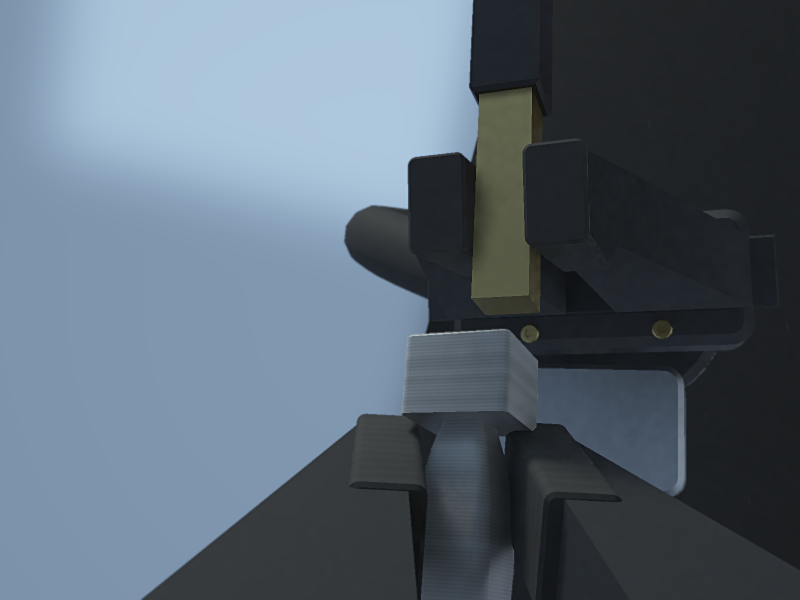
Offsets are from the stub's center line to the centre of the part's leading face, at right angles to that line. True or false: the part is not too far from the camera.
True

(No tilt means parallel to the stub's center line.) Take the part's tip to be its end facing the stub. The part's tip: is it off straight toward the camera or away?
Away, by 3°.

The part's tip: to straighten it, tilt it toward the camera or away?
Toward, by 3°.

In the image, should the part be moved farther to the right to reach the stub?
Yes

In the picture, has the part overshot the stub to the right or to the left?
It has overshot to the left.

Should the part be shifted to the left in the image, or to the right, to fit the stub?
It should be shifted to the right.
